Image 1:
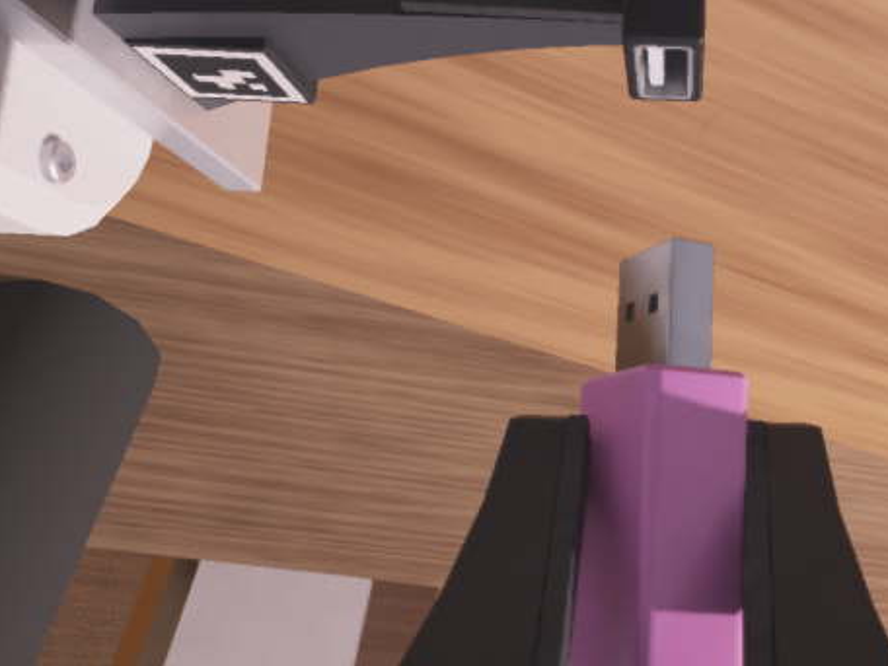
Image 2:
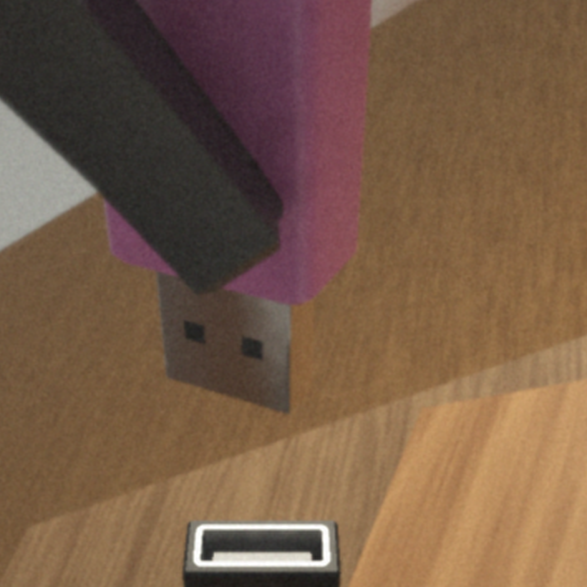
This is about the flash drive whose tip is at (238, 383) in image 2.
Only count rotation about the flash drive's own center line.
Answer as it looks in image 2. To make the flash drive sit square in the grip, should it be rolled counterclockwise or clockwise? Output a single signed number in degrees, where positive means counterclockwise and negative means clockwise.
26.6
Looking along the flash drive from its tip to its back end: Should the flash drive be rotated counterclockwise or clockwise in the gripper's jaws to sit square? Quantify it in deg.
26.6° clockwise
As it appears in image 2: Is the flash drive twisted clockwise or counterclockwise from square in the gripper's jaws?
clockwise
